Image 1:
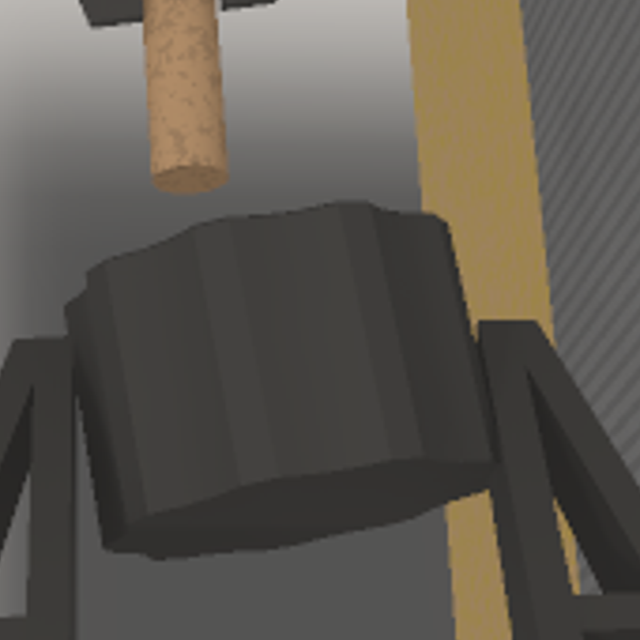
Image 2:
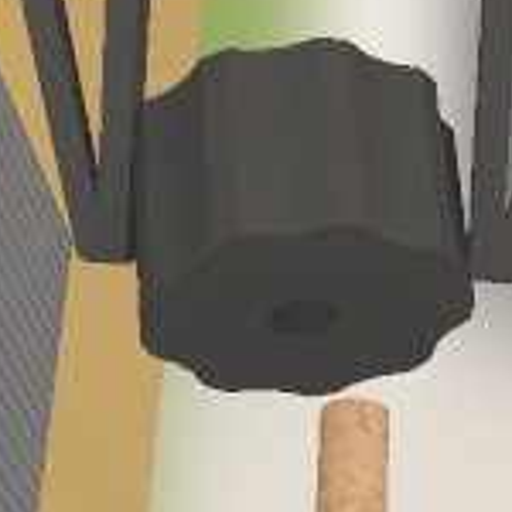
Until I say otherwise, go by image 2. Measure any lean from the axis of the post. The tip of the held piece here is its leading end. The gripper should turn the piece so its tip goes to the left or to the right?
So the tip goes to the left.

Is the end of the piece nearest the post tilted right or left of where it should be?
right

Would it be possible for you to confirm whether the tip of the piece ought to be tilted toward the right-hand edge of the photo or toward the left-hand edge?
It ought to be tilted toward the left-hand edge.

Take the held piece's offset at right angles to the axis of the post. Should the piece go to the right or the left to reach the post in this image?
The right

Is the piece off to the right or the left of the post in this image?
The left

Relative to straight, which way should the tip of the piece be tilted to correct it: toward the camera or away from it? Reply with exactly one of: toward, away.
away

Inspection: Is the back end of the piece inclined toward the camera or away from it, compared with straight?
The back end is inclined 3° away from the camera.

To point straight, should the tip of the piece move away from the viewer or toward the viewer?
away

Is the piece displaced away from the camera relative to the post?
No

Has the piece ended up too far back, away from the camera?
No
